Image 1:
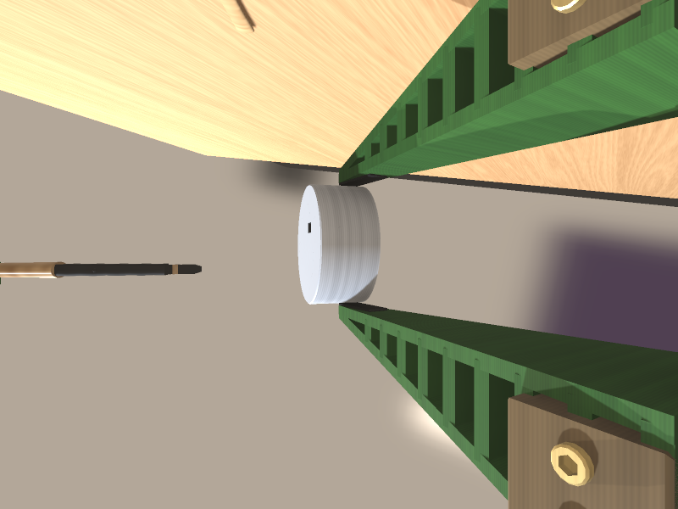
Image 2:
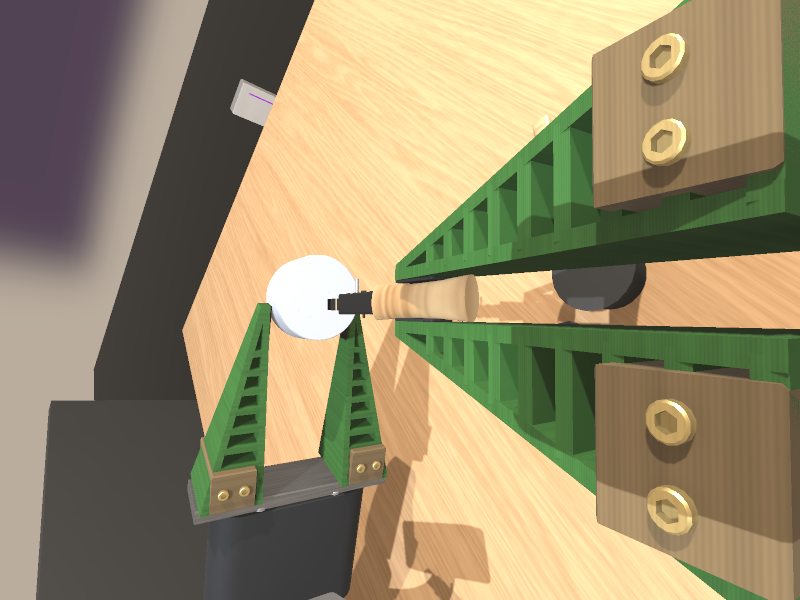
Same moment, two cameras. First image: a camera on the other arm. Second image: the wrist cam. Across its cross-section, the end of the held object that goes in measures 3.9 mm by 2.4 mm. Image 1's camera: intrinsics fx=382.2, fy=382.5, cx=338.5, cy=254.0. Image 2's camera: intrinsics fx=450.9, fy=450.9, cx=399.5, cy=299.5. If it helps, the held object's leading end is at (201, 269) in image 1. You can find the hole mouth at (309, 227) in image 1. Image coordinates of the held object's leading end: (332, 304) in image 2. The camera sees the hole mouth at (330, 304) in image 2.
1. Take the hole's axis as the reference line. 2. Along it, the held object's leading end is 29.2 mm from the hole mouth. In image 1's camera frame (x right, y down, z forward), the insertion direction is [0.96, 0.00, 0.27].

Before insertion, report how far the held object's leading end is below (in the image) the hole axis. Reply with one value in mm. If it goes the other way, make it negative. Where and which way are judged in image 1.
11
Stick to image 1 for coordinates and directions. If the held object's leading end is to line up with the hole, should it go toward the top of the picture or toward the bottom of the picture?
up
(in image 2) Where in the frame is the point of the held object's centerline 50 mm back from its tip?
(411, 300)
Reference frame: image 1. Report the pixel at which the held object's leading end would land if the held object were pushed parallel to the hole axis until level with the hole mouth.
(309, 268)
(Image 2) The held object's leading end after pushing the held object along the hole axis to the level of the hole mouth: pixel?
(303, 305)
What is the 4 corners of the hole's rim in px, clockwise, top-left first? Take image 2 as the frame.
(327, 299), (334, 299), (334, 310), (327, 310)
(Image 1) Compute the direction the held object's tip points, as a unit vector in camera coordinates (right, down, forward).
[0.96, 0.01, 0.27]
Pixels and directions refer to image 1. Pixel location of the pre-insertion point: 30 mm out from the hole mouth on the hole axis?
(198, 225)
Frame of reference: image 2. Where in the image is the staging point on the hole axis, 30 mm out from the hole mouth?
(363, 303)
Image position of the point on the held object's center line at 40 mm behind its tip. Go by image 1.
(22, 269)
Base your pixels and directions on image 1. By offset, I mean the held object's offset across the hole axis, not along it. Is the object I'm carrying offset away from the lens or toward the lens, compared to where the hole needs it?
It's offset toward the lens.
